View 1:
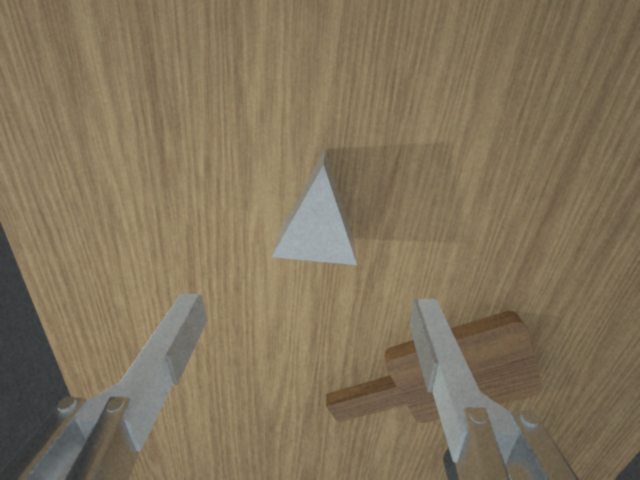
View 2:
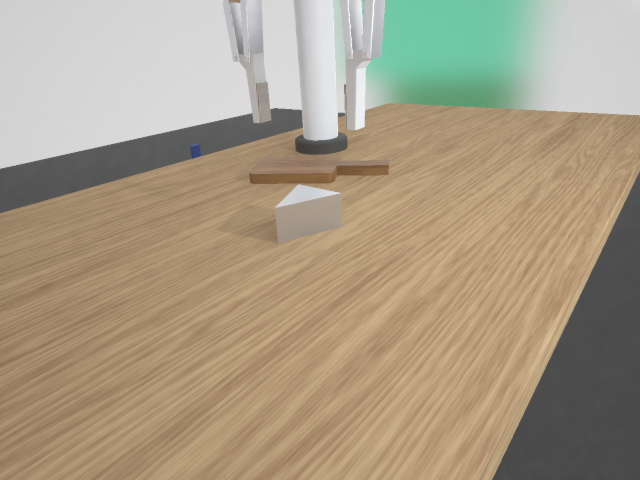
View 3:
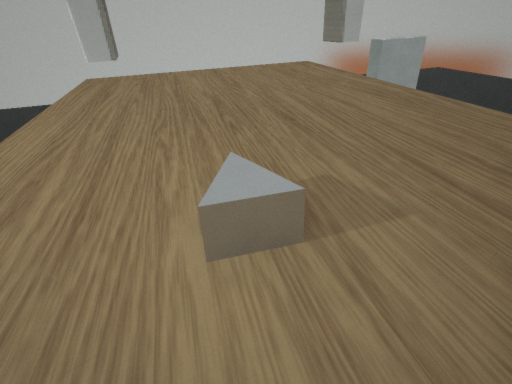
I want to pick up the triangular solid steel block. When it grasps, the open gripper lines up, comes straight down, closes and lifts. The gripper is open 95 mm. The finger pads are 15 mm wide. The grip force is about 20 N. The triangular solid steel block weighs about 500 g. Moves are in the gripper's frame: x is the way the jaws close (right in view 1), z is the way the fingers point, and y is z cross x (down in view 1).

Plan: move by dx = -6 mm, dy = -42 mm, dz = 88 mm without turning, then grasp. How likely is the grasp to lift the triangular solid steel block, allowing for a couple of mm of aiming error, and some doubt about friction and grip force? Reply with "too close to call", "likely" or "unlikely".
too close to call
